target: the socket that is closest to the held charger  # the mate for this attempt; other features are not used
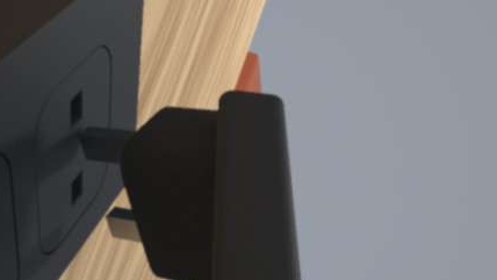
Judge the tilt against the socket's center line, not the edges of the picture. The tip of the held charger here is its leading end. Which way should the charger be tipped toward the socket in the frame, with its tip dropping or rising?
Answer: rising
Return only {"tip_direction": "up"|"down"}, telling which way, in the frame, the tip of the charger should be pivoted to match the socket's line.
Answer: {"tip_direction": "up"}
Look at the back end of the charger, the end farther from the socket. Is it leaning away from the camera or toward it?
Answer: Toward it
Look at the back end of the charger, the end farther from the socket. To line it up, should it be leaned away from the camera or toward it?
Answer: Away
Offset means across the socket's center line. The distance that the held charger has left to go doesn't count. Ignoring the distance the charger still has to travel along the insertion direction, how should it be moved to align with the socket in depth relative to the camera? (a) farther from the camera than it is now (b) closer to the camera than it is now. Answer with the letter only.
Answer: b
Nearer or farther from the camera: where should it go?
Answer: nearer
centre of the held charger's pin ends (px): [99, 183]
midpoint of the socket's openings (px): [76, 151]
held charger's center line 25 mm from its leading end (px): [191, 197]
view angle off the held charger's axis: 52°
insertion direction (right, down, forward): [-0.95, -0.29, 0.15]
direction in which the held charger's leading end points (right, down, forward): [-0.88, -0.11, 0.46]
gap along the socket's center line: 5 mm
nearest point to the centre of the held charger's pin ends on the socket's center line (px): [96, 157]
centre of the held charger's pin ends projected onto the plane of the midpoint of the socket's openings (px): [80, 177]
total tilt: 21°
